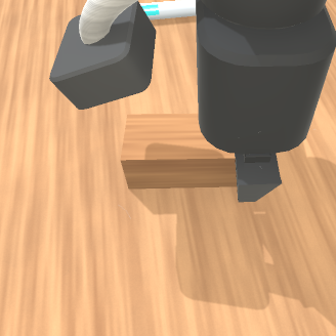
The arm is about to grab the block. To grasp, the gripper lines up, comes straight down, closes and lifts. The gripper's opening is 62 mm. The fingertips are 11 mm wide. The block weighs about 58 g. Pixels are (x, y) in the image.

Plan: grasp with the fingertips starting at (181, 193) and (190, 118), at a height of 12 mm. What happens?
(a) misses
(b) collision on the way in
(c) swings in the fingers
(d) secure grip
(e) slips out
d
